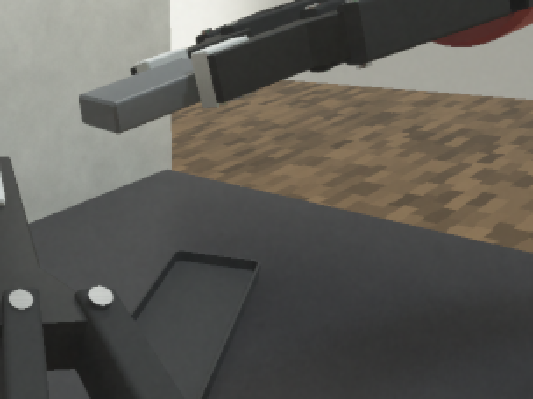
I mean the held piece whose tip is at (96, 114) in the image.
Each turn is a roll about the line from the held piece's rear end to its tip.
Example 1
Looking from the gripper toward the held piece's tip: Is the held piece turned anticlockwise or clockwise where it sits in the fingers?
anticlockwise

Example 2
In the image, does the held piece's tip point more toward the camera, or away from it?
toward

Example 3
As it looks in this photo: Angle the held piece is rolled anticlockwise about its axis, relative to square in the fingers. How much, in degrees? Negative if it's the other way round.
-11

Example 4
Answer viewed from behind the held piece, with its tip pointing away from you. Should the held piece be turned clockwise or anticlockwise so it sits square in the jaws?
clockwise
